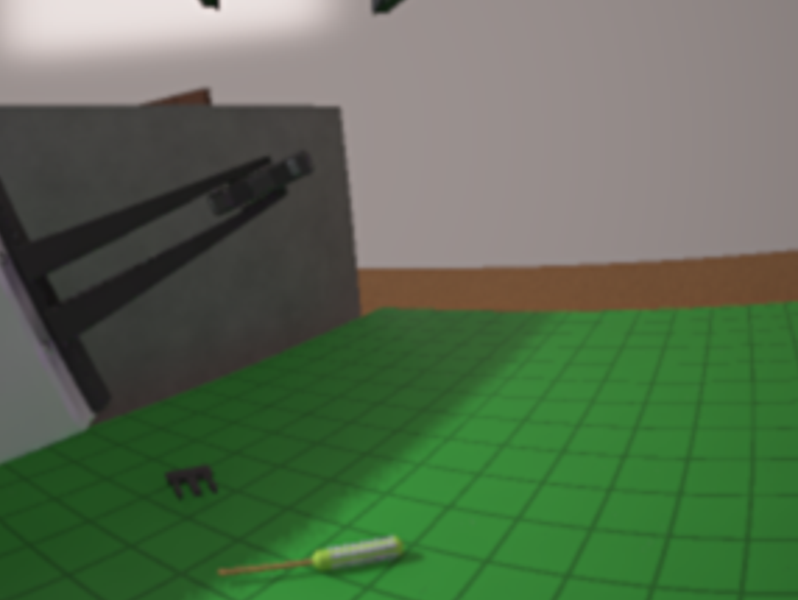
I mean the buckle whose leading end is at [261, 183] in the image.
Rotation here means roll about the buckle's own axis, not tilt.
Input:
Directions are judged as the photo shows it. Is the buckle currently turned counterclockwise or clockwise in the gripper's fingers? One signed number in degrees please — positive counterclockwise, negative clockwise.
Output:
-2
